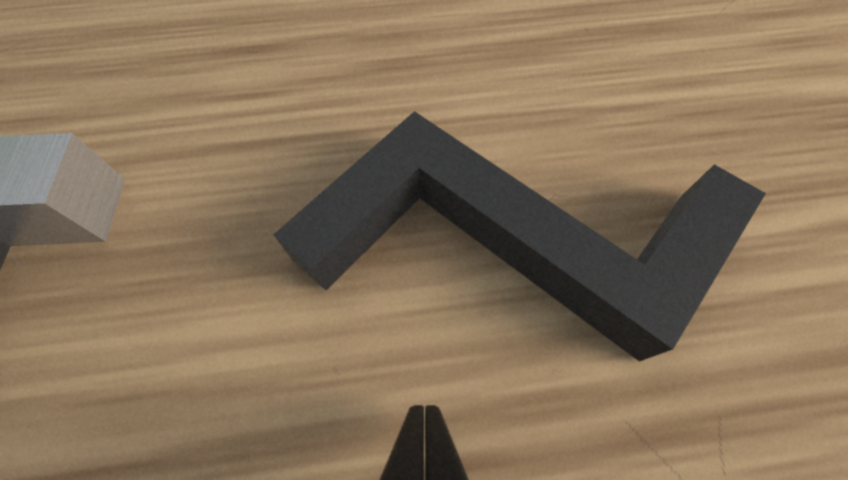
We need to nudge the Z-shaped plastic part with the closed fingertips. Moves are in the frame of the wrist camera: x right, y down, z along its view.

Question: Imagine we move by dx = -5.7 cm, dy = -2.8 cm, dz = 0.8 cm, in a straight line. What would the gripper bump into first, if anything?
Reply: Nothing
